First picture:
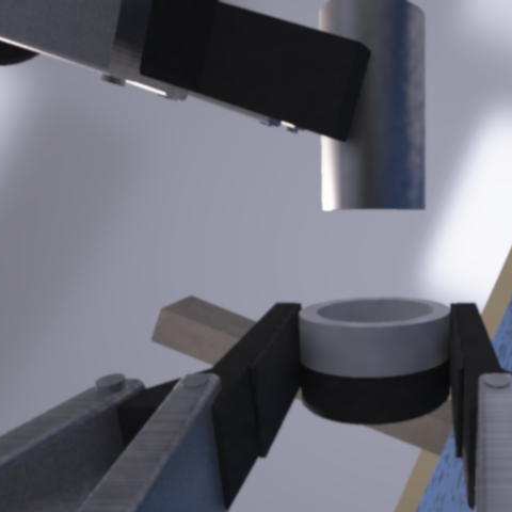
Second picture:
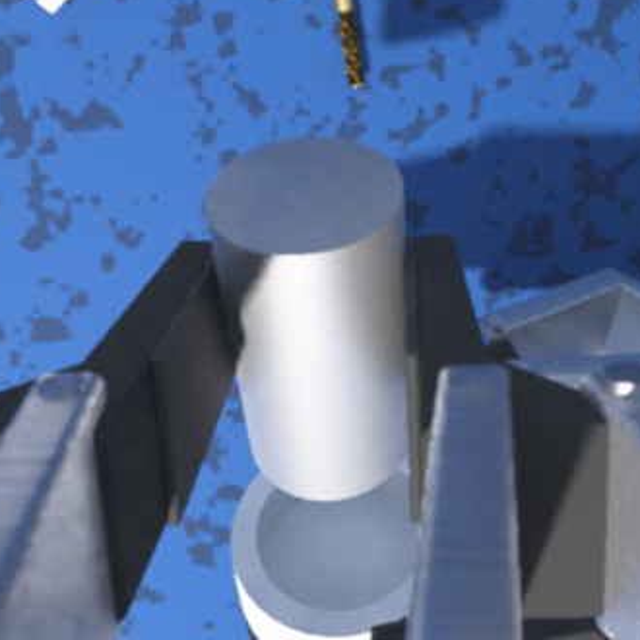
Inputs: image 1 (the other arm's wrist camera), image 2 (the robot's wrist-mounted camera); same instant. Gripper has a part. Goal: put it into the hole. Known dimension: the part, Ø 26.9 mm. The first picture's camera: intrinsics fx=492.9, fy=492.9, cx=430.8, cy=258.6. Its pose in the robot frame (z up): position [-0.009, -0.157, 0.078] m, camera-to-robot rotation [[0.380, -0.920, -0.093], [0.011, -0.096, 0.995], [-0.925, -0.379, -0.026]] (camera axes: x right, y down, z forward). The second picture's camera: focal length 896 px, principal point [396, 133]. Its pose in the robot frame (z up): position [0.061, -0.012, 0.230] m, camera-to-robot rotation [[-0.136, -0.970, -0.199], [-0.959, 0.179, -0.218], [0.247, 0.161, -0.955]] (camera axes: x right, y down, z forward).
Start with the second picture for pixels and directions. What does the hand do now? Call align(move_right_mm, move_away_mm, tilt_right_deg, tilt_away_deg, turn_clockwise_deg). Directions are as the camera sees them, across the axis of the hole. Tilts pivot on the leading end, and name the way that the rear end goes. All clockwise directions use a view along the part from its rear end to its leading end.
align(-0.1, 0.0, 0, 0, 0)
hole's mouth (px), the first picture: [375, 309]
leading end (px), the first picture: [374, 209]
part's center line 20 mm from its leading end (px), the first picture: [374, 133]
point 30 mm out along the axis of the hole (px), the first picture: [374, 198]
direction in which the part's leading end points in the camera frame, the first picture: [0.00, 1.00, 0.09]
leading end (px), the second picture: [332, 428]
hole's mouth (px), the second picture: [342, 525]
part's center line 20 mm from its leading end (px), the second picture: [322, 343]
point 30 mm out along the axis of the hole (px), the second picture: [330, 416]
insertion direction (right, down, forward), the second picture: [0.03, 0.84, 0.55]
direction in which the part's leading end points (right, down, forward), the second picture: [0.04, 0.84, 0.55]
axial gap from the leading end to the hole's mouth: 2.70 cm
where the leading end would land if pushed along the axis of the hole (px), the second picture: [342, 525]
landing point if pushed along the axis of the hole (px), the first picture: [375, 309]
